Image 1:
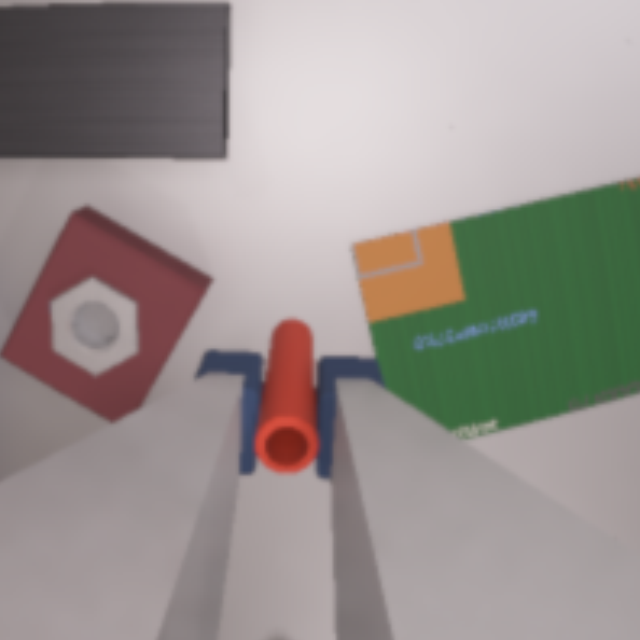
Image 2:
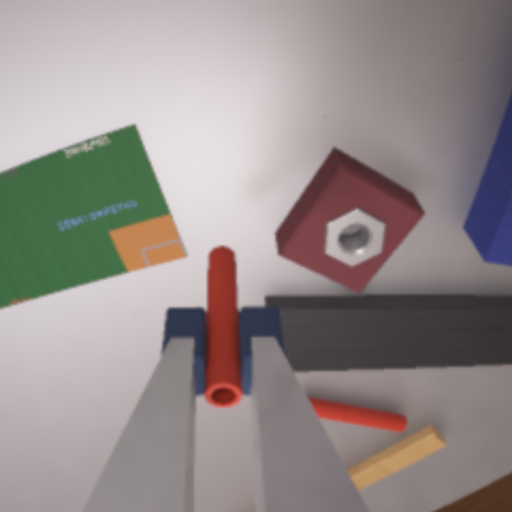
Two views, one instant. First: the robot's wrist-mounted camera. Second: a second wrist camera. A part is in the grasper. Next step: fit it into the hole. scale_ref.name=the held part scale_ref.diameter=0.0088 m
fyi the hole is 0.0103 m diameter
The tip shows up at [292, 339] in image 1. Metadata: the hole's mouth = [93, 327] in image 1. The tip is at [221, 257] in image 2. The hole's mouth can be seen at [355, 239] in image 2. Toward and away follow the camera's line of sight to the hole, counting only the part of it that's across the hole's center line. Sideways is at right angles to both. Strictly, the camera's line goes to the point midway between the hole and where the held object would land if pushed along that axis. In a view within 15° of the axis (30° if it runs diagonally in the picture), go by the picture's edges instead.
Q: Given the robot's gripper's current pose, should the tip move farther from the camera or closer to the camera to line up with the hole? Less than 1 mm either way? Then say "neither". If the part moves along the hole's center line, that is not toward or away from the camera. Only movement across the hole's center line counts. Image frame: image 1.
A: Farther
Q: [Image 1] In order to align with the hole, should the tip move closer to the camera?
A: No
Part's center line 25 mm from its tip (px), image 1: [290, 376]
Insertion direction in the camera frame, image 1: [0.04, -0.18, 0.98]
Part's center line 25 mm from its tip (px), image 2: [222, 308]
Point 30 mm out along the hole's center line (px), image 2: [375, 295]
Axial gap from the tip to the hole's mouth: 8.0 mm
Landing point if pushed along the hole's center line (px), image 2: [221, 243]
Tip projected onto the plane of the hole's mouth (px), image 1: [292, 329]
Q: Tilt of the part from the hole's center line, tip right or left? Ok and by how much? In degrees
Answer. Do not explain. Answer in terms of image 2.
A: 0°
